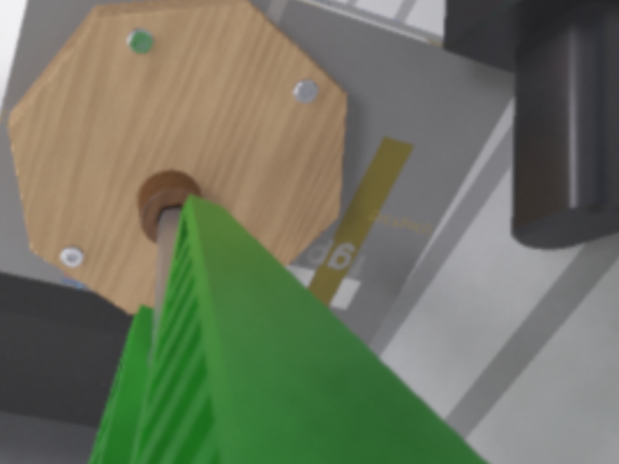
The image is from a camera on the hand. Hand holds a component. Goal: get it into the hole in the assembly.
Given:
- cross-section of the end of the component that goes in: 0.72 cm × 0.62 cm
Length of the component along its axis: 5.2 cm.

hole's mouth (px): [174, 219]
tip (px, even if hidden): [174, 220]
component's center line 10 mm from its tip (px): [173, 242]
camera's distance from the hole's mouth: 17.9 cm
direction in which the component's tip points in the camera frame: [0.02, -0.51, 0.86]
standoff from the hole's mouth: 0.5 mm
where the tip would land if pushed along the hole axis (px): [173, 219]
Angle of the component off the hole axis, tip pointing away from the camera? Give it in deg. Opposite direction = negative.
4
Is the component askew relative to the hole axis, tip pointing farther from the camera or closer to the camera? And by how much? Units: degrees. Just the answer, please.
4° farther
